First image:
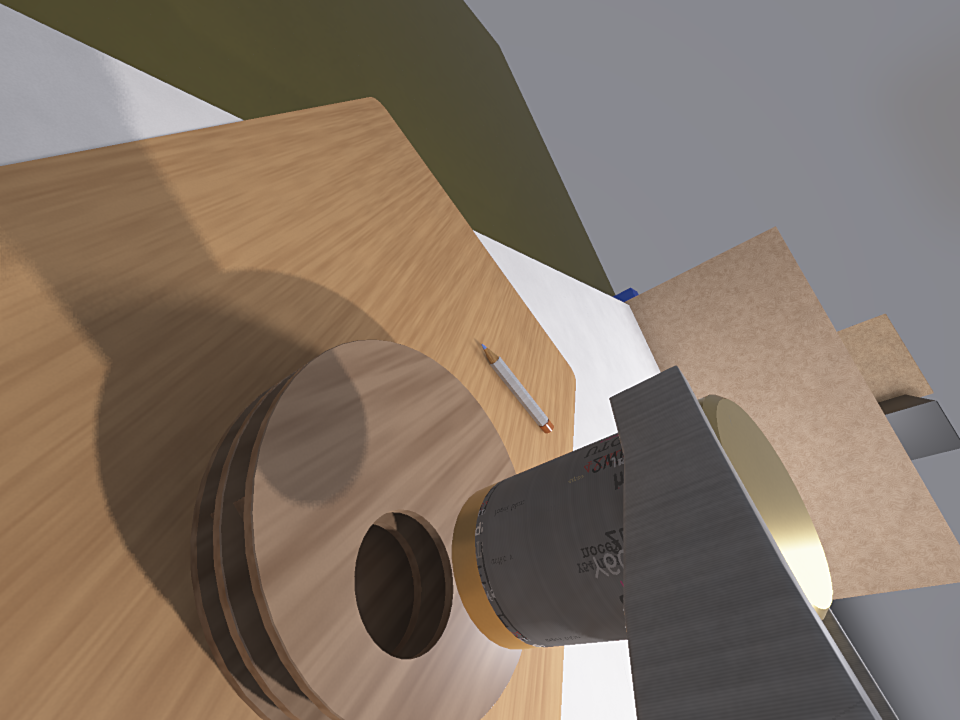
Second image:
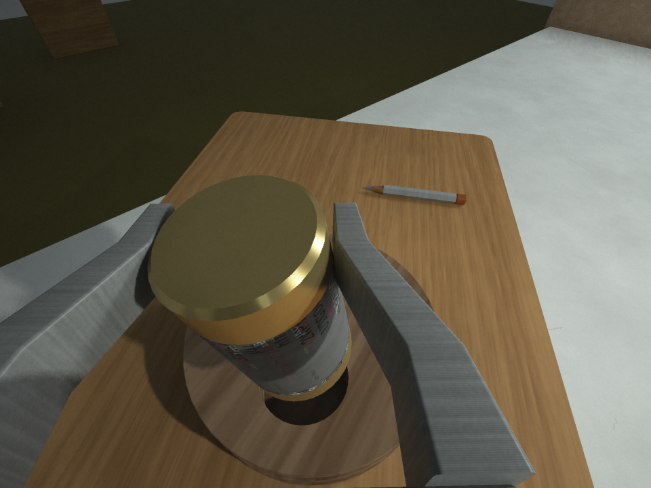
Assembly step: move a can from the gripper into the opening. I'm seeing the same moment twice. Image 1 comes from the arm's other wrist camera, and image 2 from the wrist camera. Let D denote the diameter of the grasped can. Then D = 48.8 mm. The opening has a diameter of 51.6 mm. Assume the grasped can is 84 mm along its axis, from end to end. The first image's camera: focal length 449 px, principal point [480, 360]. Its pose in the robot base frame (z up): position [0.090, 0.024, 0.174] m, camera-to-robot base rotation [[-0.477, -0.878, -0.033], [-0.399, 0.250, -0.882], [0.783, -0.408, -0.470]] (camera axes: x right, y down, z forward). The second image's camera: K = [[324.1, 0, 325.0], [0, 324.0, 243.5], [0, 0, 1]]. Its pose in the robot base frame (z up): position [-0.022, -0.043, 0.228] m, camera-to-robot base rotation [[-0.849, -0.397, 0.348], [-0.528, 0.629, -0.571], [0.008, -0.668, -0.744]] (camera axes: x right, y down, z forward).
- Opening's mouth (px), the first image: [408, 578]
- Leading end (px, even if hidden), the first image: [505, 562]
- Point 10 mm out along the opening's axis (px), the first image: [428, 573]
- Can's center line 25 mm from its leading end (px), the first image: [564, 546]
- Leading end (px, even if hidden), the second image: [299, 345]
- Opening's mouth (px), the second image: [303, 375]
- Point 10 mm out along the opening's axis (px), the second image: [303, 368]
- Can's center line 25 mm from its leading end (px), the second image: [286, 323]
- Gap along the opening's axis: 45.4 mm
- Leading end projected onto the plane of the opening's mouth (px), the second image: [303, 380]
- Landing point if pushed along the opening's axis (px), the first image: [407, 585]

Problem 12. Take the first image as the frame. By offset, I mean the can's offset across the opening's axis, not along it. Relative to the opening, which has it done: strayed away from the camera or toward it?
toward

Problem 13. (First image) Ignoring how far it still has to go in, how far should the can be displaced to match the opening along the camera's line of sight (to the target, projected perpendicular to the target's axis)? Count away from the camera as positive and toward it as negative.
+1.2 mm

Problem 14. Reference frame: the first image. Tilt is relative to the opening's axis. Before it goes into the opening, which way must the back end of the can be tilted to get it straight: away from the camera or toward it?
The back end must be tilted 10° away from the camera.

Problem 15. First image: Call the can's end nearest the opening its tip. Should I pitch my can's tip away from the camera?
No.
